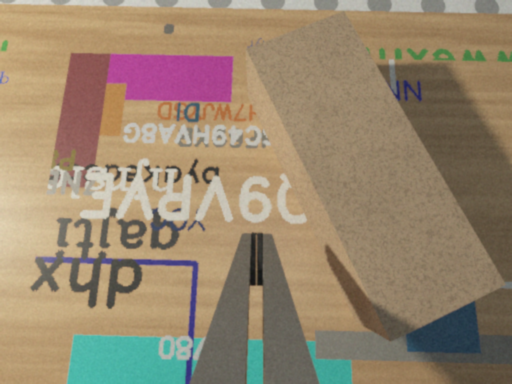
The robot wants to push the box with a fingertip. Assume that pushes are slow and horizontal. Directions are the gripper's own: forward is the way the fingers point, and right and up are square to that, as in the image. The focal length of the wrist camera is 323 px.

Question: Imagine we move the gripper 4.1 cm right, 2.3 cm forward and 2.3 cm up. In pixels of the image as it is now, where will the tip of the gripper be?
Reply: [350, 167]

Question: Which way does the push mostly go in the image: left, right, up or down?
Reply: right

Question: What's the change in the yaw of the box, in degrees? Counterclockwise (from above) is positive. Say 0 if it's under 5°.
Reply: 0

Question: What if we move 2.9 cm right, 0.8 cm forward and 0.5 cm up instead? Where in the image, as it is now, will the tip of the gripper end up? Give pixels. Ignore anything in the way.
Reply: [324, 219]

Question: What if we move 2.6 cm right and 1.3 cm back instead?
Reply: [325, 263]

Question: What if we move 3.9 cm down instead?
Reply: [256, 302]

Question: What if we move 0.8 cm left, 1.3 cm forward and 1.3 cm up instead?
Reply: [239, 197]

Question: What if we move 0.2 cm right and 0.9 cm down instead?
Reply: [261, 256]
